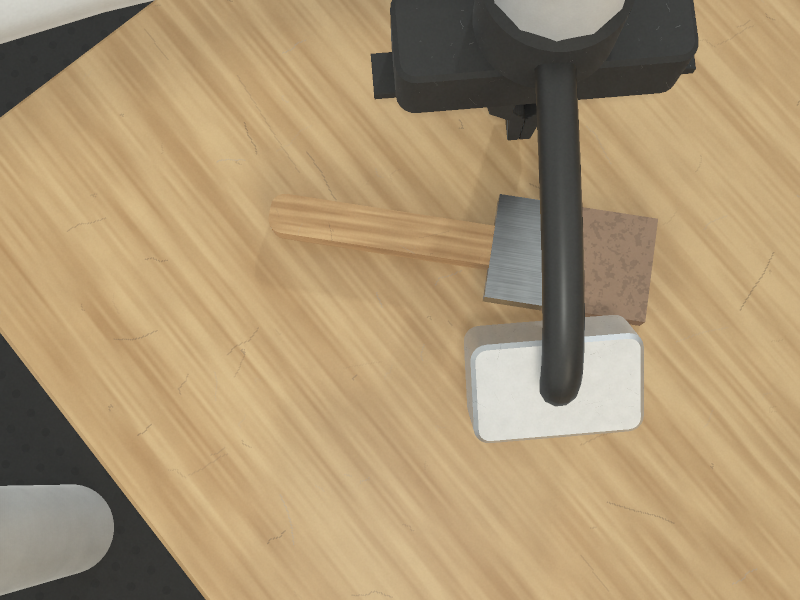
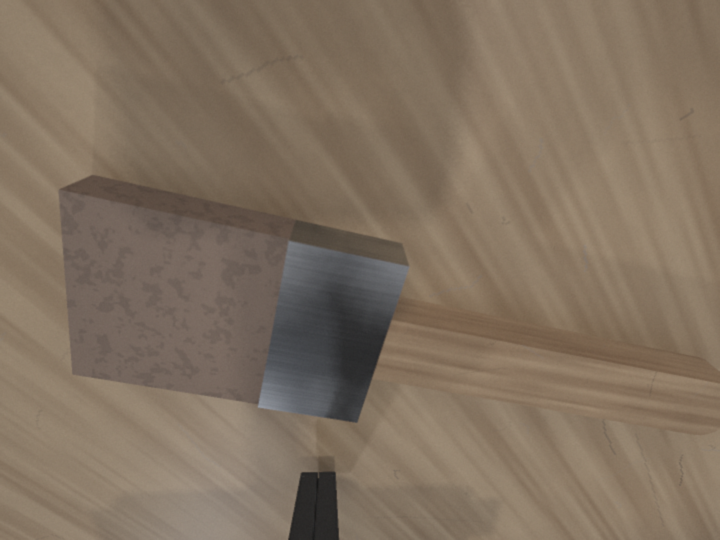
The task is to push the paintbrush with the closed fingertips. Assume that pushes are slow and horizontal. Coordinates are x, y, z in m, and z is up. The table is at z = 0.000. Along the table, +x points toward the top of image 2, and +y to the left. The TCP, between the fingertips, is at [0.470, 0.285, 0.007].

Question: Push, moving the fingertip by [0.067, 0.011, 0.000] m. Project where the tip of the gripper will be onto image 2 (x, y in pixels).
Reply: [260, 318]

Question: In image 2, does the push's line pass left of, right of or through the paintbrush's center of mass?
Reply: Left of it

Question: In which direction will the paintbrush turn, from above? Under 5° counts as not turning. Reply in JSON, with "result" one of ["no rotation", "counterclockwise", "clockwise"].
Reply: {"result": "clockwise"}
